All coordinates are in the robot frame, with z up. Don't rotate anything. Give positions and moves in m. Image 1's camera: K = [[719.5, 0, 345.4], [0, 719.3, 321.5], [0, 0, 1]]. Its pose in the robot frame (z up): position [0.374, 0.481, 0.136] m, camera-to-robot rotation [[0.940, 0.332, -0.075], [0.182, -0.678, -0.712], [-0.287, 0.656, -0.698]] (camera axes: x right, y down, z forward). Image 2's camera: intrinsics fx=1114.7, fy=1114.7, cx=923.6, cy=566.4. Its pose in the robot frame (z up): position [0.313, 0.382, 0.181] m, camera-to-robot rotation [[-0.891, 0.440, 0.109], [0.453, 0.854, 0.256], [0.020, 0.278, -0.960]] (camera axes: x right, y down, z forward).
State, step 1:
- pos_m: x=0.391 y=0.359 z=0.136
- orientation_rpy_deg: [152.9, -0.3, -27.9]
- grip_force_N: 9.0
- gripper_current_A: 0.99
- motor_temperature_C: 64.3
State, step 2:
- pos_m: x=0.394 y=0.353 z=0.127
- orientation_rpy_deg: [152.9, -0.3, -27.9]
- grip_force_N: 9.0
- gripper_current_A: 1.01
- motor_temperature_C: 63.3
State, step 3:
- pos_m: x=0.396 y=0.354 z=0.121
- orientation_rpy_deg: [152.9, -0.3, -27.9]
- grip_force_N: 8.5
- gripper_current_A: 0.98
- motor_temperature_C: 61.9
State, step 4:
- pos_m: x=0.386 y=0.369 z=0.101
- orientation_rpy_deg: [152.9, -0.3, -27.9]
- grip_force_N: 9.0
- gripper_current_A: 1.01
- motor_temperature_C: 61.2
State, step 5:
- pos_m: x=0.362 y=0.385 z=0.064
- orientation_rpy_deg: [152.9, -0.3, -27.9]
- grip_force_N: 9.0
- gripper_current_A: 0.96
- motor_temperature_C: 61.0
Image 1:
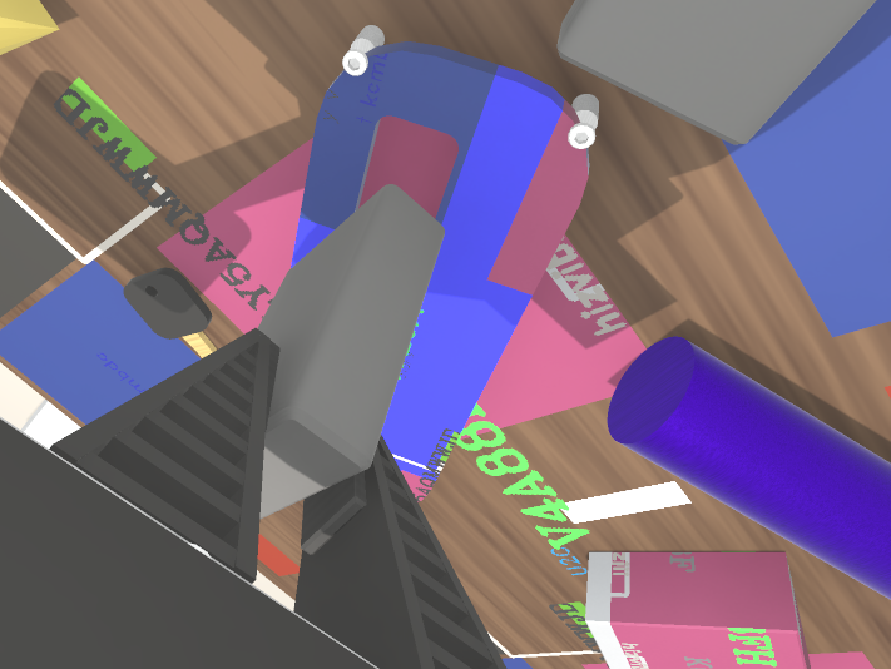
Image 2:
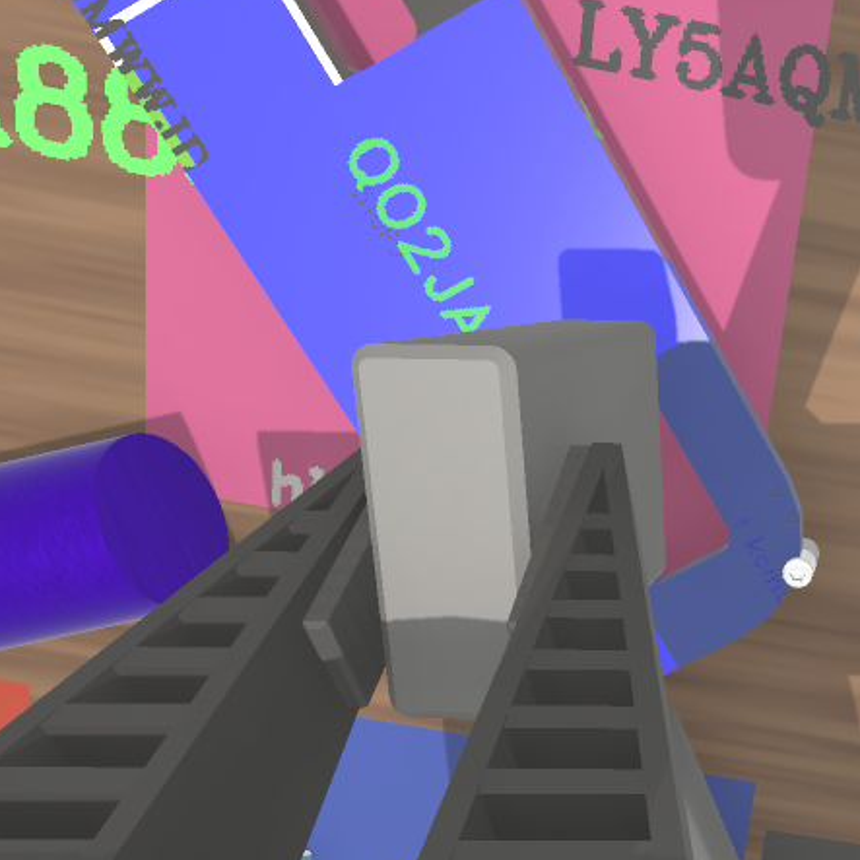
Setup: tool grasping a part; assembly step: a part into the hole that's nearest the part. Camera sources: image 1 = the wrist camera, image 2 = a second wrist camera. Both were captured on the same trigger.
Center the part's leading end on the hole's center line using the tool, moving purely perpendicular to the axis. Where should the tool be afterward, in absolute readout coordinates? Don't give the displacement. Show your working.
Now at x=0.362 y=0.385 z=0.064
Move by x=0.003 y=0.003 z=0.000
x: 0.362 + 0.003 = 0.365
y: 0.385 + 0.003 = 0.388
z: 0.064 + 0.000 = 0.064
Answer: x=0.365 y=0.388 z=0.064
